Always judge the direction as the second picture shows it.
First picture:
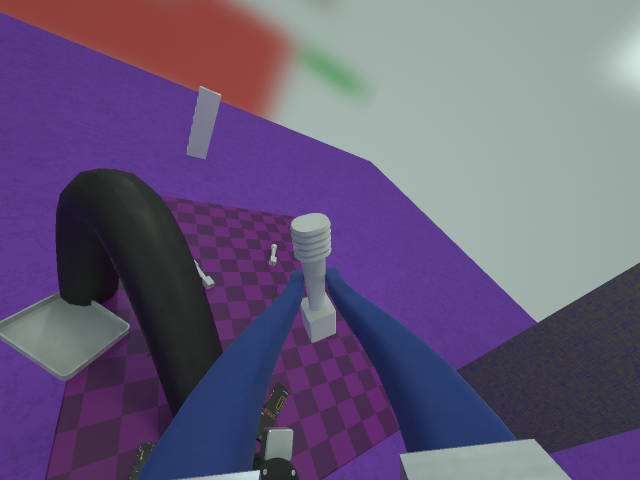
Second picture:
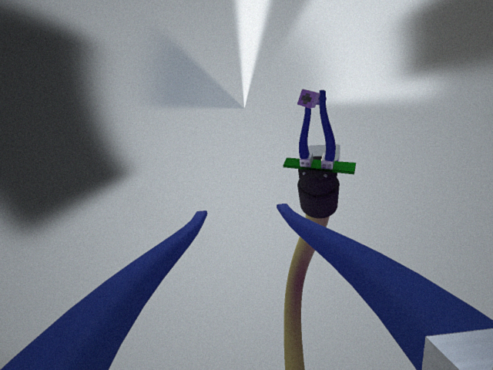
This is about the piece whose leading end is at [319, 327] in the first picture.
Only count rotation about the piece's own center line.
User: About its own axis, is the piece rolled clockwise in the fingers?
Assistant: Yes
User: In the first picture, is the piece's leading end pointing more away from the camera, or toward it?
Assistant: Away
